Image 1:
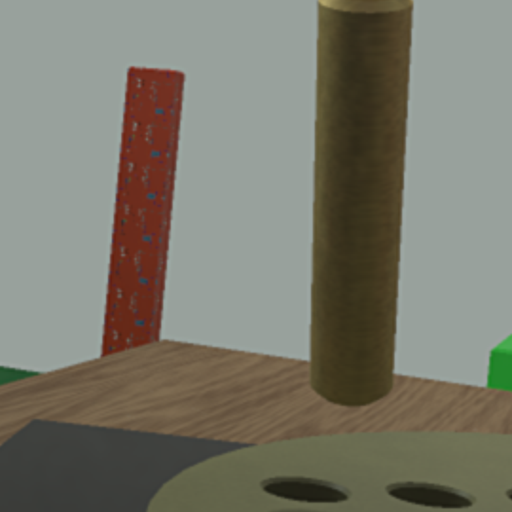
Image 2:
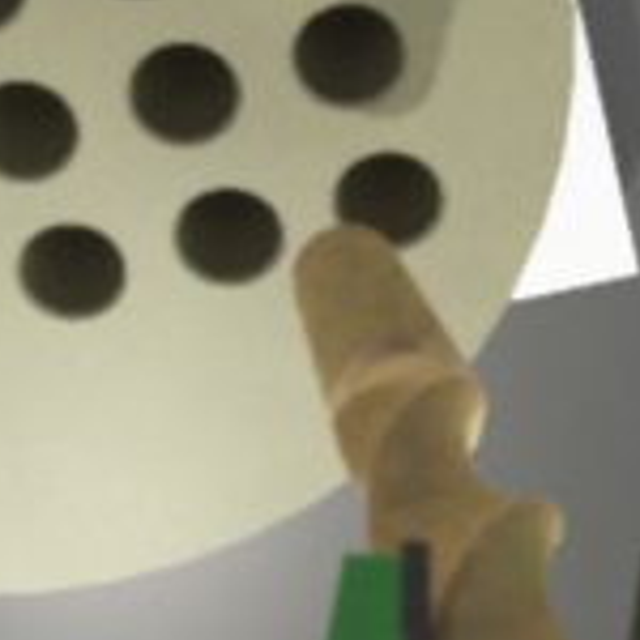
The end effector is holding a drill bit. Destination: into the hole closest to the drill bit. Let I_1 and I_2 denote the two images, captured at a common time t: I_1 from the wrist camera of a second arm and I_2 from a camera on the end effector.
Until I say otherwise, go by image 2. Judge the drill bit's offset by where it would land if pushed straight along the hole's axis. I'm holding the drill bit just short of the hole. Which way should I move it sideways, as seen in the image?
Right.

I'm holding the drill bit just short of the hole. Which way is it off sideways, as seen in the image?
Left.

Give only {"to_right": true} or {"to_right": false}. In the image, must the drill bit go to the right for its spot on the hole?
{"to_right": true}

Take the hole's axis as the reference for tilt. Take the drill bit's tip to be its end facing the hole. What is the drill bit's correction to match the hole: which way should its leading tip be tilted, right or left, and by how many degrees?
Right, 5 degrees

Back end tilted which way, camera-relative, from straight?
Toward the camera.

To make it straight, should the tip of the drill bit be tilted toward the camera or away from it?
The tip should be tilted 21° toward the camera.

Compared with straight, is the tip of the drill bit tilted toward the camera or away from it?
The tip is tilted 21° away from the camera.
